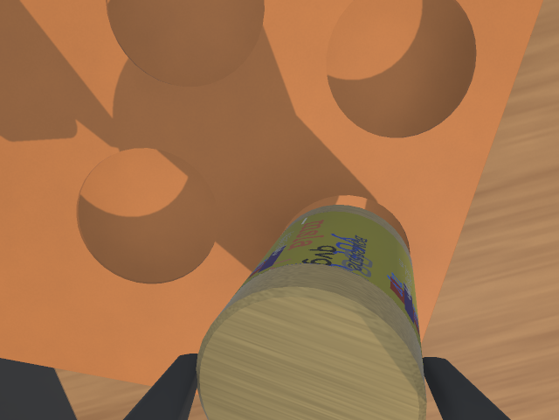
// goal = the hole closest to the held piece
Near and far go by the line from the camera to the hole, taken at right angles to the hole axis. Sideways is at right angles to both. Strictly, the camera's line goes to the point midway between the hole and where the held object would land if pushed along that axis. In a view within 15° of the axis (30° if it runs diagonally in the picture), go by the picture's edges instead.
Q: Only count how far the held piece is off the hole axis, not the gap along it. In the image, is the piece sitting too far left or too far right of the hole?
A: Left
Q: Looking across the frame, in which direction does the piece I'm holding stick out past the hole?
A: To the left.
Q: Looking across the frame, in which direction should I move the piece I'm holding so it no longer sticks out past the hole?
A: To the right.
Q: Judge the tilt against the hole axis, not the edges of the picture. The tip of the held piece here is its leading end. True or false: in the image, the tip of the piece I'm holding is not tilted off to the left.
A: True
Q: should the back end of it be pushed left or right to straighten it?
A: right
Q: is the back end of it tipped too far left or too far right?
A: left
